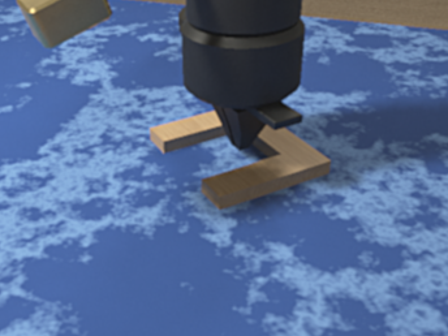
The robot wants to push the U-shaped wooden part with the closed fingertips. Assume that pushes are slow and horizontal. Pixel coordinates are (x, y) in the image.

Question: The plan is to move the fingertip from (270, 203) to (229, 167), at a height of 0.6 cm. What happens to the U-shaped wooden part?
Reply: It slides, and turns clockwise by about 15° (seen from above).
